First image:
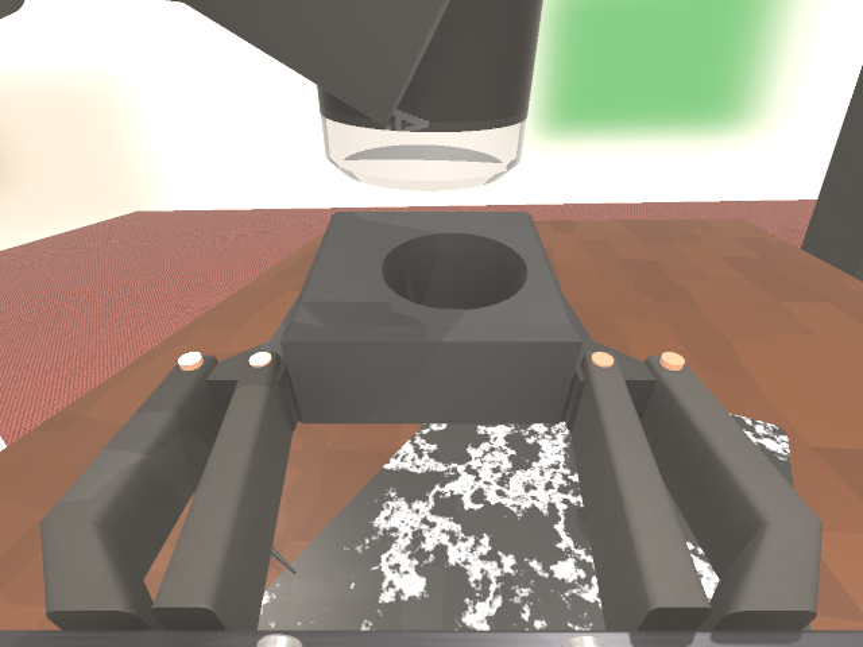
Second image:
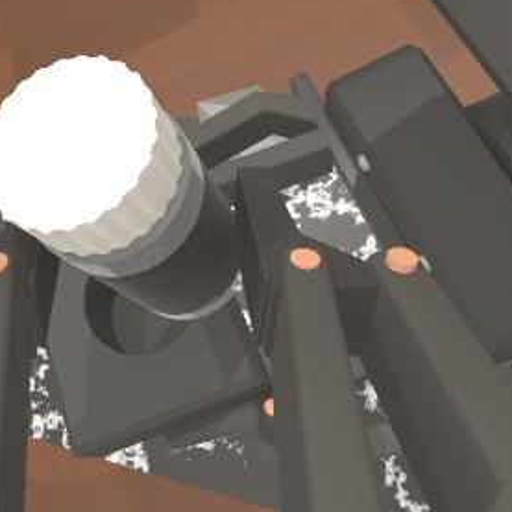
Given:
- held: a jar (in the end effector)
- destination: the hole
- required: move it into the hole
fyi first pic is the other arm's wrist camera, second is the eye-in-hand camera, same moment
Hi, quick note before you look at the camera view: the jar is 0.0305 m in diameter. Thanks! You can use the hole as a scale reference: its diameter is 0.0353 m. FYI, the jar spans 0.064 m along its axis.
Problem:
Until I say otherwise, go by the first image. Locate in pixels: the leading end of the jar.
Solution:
(423, 164)
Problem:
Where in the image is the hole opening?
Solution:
(454, 266)
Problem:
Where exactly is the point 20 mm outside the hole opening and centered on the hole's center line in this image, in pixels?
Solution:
(457, 185)
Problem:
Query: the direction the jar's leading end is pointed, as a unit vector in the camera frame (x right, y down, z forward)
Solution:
[-0.02, 0.82, 0.57]
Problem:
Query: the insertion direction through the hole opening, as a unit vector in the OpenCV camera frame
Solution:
[0.00, 0.78, 0.63]
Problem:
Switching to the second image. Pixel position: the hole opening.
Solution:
(138, 295)
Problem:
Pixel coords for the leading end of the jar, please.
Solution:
(187, 258)
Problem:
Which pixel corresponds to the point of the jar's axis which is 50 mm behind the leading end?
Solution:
(104, 177)
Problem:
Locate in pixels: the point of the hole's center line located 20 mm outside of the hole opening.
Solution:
(117, 278)
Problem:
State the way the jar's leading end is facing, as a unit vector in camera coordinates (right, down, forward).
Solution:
[0.35, 0.34, 0.87]
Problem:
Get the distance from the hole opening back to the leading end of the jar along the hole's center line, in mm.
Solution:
31.6 mm
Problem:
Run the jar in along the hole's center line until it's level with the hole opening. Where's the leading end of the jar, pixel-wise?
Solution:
(211, 288)
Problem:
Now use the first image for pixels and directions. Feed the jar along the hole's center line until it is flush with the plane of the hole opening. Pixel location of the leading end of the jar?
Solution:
(425, 319)
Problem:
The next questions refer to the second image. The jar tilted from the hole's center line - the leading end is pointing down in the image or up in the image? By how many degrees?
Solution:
0 deg
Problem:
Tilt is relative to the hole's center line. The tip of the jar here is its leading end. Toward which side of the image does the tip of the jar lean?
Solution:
Right
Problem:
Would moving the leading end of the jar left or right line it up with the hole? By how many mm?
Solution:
Left, 21.8 mm
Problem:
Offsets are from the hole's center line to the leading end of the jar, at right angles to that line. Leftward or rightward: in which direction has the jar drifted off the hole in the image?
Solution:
Rightward
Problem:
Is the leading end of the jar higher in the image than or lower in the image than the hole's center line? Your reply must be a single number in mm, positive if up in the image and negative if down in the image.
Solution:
+0.5
